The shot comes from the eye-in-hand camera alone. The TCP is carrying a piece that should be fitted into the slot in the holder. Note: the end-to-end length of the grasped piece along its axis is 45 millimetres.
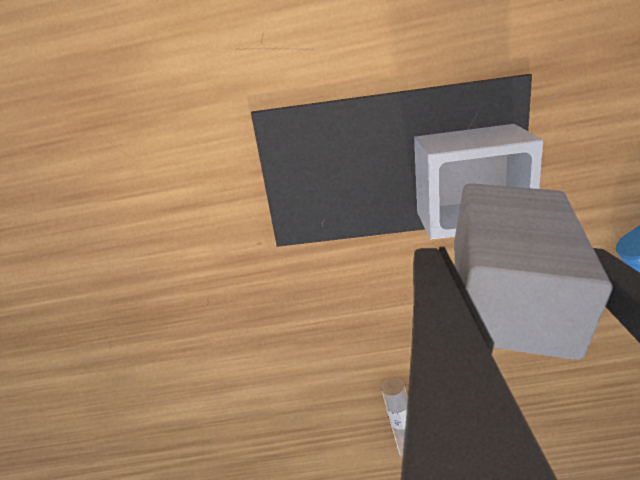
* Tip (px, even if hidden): (506, 220)
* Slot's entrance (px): (484, 192)
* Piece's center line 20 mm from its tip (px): (514, 255)
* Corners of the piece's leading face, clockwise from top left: (465, 183), (565, 191), (546, 255), (454, 245)
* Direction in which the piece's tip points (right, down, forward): [0.23, -0.51, 0.83]
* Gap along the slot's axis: 16.9 mm
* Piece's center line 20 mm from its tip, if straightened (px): (533, 249)
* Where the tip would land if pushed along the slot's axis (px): (488, 200)
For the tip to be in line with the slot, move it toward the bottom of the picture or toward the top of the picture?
Up
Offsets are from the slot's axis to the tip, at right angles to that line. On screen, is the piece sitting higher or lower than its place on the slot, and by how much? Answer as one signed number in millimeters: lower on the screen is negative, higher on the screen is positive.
-2.9 mm
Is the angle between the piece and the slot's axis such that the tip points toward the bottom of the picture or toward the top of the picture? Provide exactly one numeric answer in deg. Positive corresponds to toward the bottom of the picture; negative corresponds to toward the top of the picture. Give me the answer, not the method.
-5.7
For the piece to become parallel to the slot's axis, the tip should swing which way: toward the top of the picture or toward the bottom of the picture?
Down
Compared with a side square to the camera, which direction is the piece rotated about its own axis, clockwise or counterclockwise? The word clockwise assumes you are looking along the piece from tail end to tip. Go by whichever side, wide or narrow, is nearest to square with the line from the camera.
Clockwise
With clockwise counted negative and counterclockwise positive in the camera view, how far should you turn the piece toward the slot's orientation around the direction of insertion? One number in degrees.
+7.5°
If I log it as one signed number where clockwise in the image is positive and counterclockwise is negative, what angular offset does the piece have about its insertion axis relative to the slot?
7.5°
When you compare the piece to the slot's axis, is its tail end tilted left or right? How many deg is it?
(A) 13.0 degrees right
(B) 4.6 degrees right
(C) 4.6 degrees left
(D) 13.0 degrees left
D
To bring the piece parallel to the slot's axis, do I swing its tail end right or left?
Right
